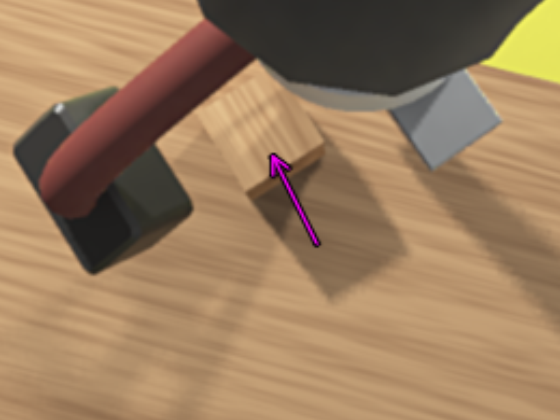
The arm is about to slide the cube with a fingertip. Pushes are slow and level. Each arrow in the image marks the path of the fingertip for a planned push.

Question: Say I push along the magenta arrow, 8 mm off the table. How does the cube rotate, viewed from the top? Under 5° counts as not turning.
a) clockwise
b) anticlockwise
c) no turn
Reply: c
